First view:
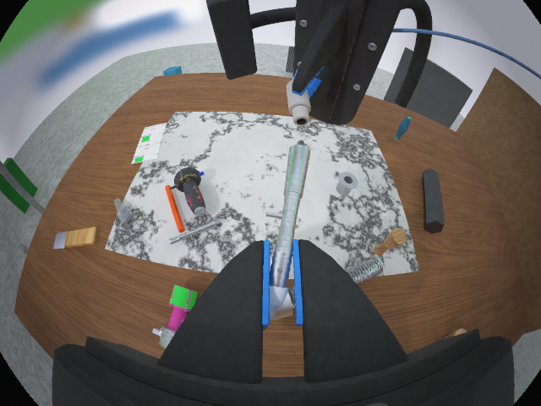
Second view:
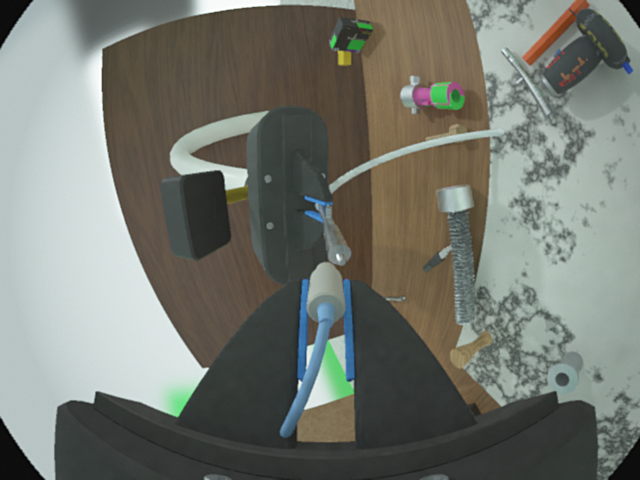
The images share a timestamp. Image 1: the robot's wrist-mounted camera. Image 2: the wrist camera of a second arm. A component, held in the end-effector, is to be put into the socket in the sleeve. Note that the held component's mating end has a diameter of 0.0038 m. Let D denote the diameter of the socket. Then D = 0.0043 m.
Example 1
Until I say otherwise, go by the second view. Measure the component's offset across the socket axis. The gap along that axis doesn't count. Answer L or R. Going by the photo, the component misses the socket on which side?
R

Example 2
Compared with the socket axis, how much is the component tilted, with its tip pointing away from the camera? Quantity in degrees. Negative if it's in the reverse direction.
13

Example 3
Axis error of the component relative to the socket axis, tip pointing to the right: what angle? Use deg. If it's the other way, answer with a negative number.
7

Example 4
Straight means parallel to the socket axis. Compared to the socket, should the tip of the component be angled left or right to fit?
Left.
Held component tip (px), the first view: [301, 141]
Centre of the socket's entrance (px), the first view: [301, 121]
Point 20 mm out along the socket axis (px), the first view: [306, 162]
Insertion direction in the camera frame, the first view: [-0.04, -0.96, 0.28]
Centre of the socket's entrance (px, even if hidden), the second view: [326, 271]
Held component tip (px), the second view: [342, 262]
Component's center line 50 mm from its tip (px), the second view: [324, 211]
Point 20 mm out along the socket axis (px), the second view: [326, 251]
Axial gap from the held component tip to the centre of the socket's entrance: 7 mm
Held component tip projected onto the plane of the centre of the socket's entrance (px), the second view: [343, 270]
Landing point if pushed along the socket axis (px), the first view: [299, 129]
